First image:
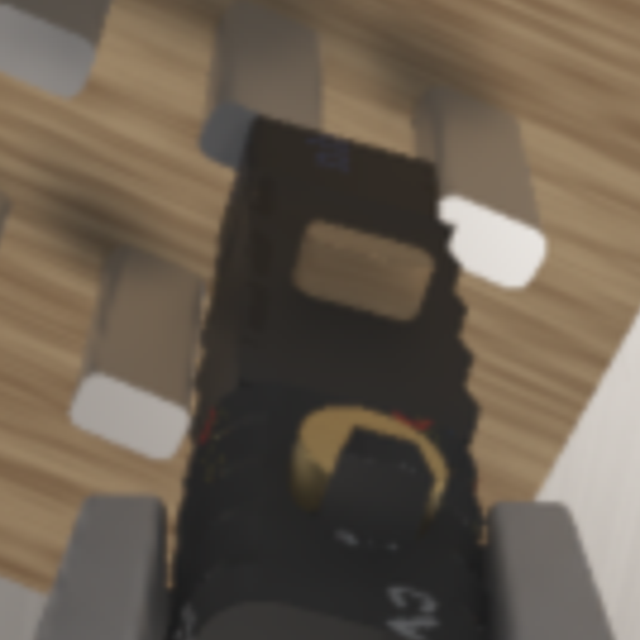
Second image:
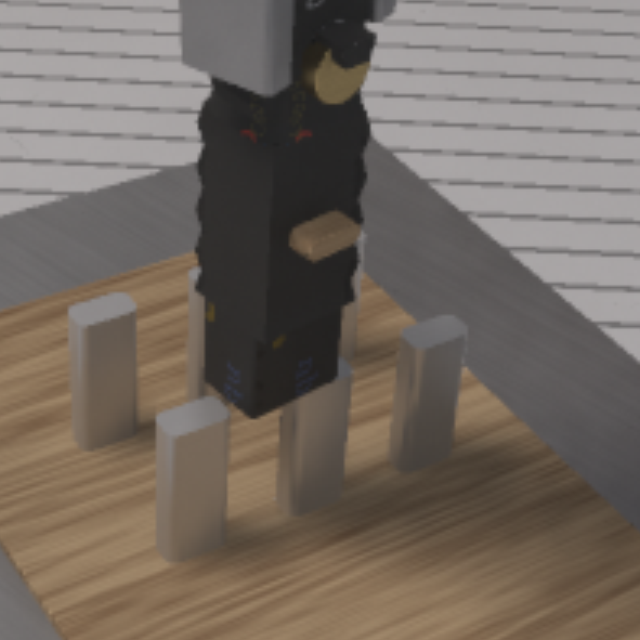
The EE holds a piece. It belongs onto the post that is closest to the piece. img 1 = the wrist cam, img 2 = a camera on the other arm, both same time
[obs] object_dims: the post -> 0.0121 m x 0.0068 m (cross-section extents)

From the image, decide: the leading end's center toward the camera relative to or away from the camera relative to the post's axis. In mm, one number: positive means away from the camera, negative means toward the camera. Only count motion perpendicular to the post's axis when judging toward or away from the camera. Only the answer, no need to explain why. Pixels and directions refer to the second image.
-3

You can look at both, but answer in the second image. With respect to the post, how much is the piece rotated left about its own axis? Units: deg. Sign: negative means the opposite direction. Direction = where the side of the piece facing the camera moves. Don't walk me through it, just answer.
-8.5

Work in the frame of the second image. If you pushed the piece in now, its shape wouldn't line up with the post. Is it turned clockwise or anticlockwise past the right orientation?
It's turned anticlockwise past it.

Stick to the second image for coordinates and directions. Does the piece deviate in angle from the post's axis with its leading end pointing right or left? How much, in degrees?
0.0°
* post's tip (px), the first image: (260, 147)
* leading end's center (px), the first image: (327, 198)
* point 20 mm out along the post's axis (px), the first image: (253, 237)
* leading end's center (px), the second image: (270, 378)
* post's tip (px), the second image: (318, 372)
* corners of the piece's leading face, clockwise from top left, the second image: (201, 379), (287, 338), (339, 378), (252, 422)
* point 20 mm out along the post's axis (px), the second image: (325, 279)
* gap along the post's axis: 0 mm
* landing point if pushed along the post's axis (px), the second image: (270, 379)
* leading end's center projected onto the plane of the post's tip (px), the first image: (327, 198)
